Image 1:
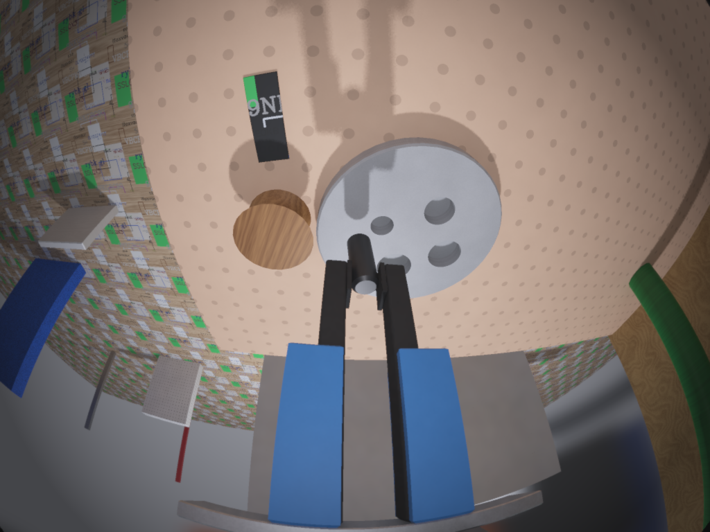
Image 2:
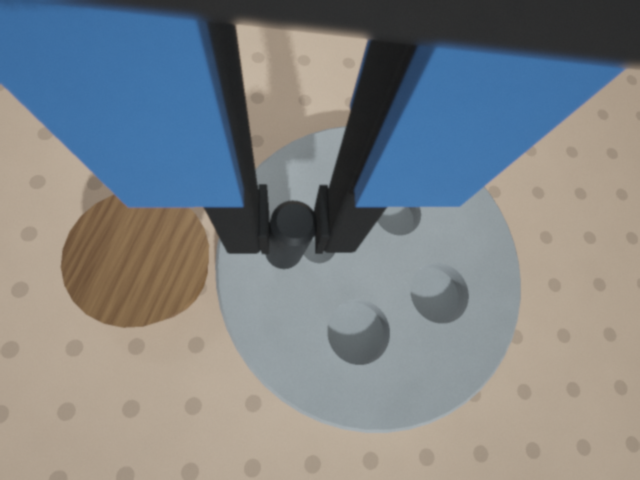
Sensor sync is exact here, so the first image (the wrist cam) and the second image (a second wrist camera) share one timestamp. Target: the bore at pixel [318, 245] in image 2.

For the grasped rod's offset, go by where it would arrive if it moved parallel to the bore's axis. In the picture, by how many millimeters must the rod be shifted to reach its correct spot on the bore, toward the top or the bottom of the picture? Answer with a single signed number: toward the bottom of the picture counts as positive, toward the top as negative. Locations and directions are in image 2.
-6 mm
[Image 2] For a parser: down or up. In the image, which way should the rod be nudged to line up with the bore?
up
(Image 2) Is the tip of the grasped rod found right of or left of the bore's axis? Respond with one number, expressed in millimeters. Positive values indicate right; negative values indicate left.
-15
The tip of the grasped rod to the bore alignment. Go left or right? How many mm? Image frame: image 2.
Right, 15 mm
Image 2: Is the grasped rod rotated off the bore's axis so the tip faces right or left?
Left
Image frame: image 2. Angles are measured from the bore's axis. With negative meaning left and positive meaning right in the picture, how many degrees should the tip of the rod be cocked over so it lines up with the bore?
3°
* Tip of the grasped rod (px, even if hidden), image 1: [358, 241]
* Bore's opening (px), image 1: [382, 225]
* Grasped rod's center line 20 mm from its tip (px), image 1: [362, 263]
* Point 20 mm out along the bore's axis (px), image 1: [386, 245]
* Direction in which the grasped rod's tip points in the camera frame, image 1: [-0.08, -0.68, 0.73]
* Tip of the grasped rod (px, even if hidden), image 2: [283, 251]
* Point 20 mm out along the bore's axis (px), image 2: [325, 231]
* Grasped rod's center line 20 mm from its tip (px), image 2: [288, 237]
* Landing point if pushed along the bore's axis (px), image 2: [282, 257]
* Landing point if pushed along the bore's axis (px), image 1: [357, 230]
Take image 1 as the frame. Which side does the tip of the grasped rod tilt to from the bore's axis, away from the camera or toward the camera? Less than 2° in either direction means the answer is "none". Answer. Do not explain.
none
